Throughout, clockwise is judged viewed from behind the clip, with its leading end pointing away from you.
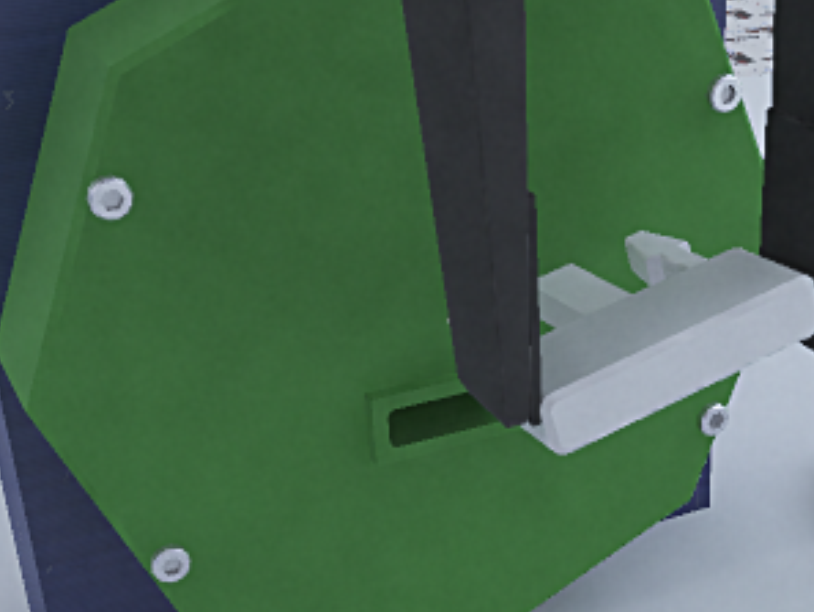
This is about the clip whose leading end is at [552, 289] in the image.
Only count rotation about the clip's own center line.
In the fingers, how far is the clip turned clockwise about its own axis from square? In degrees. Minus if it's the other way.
-12
